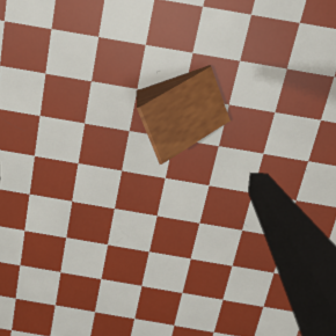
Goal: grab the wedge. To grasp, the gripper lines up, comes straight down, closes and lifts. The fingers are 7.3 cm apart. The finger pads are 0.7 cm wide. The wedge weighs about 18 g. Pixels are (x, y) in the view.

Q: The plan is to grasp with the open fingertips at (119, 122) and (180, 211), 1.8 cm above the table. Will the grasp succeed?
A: No.
